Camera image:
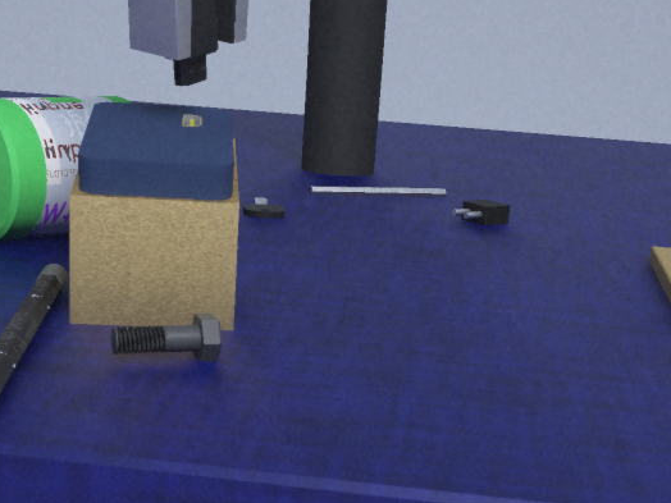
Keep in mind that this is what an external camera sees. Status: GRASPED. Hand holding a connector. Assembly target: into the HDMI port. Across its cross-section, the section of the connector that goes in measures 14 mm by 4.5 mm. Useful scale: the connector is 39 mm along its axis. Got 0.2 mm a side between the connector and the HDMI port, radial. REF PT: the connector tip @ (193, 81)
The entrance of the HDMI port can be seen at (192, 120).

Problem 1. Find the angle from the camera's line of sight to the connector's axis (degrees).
78 deg
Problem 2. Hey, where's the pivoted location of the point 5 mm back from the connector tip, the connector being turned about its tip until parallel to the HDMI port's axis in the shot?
(193, 66)
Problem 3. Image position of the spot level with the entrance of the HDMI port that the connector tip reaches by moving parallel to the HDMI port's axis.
(191, 118)
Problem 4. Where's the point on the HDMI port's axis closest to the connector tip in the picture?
(193, 83)
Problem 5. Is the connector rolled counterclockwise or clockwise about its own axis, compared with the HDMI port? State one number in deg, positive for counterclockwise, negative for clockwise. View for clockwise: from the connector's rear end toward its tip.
-37
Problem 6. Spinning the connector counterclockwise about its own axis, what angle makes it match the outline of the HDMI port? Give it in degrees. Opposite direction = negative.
37
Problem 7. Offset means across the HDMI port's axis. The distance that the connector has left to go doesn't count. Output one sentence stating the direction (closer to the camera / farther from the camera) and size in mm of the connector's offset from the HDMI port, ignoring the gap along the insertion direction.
The connector is 2.6 mm farther from the camera.
